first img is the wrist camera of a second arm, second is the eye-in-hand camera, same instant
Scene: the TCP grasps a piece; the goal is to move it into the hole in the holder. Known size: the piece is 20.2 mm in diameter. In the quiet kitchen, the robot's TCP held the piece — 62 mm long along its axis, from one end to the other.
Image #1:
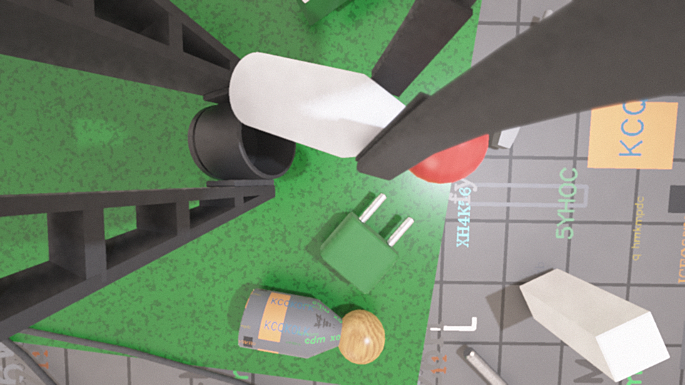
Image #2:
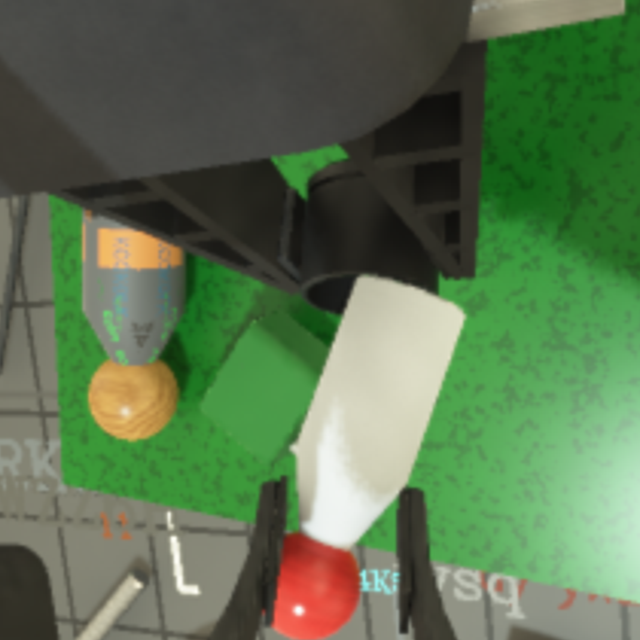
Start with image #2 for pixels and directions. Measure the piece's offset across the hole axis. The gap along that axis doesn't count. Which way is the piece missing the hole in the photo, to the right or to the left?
It's missing it to the right.

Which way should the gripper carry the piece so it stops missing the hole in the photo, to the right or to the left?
It should carry it to the left.

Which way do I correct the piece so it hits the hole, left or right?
left

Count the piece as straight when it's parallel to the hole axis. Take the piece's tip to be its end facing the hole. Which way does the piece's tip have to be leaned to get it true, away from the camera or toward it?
Away

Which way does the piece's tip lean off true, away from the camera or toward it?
Toward

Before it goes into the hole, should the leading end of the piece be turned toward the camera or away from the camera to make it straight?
away

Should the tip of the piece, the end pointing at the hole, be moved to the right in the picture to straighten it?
No

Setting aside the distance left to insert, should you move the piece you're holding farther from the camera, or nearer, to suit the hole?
Farther

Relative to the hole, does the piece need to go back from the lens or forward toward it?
Back from the lens, 12.8 mm.

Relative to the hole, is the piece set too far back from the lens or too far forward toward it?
Too far forward toward the lens, 12.8 mm.
